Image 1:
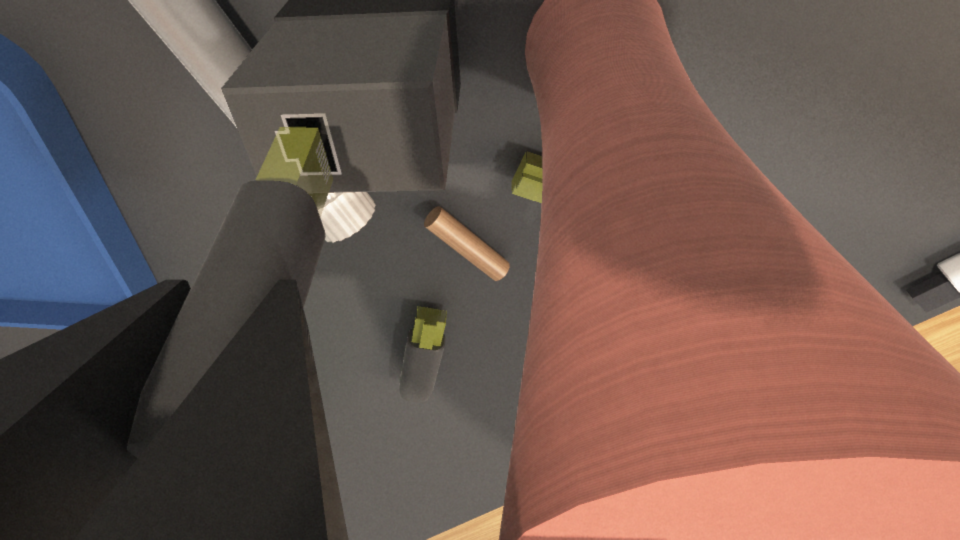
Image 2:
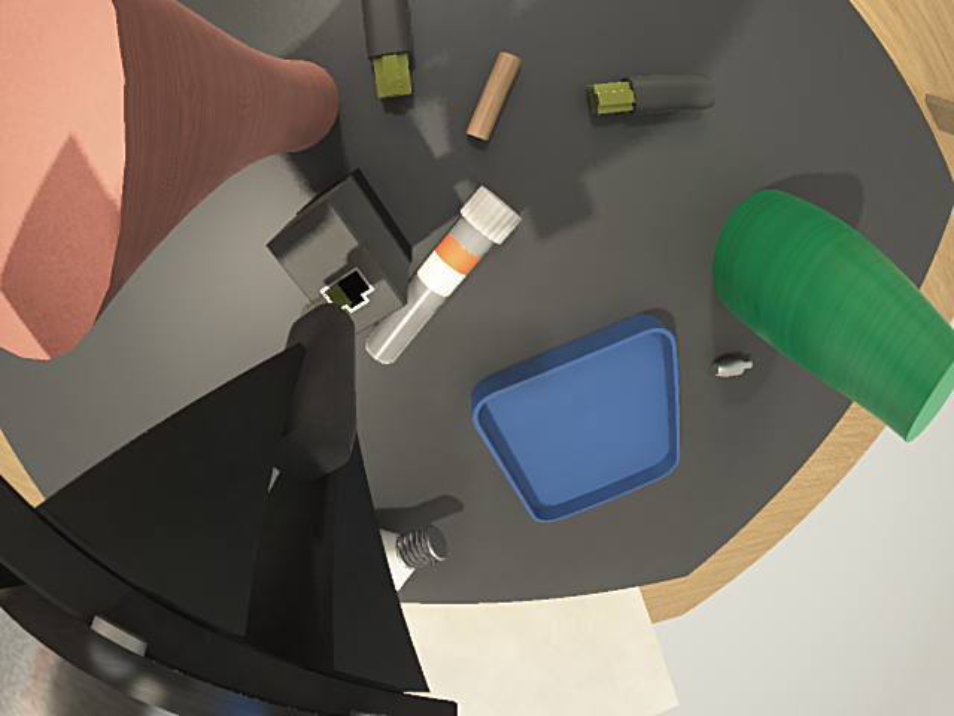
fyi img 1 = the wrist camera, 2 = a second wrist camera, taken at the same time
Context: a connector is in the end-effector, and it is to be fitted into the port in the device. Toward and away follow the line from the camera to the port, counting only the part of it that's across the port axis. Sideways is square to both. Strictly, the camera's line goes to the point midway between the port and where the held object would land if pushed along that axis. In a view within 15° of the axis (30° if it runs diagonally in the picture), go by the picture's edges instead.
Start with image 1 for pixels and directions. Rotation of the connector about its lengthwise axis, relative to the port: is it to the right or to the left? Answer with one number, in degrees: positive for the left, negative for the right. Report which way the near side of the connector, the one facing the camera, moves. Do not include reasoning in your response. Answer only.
-3
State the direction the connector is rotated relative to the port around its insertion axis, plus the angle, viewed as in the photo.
clockwise, 3°
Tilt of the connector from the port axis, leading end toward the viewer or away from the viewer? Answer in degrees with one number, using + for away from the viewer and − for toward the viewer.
-7
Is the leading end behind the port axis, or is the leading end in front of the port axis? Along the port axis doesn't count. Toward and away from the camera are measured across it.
In front
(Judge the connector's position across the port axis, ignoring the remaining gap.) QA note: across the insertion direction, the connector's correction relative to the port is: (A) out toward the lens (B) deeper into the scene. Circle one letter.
B
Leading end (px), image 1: [308, 153]
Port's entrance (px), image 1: [312, 145]
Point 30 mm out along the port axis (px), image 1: [263, 248]
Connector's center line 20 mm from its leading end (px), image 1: [275, 237]
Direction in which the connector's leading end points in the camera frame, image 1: [0.06, -0.79, 0.62]
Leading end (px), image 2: [326, 303]
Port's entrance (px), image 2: [346, 290]
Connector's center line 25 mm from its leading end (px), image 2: [319, 352]
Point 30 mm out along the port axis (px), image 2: [326, 348]
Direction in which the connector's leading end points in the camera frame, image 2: [-0.26, -0.54, 0.80]
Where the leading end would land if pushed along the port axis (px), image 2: [332, 290]
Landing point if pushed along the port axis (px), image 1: [319, 129]
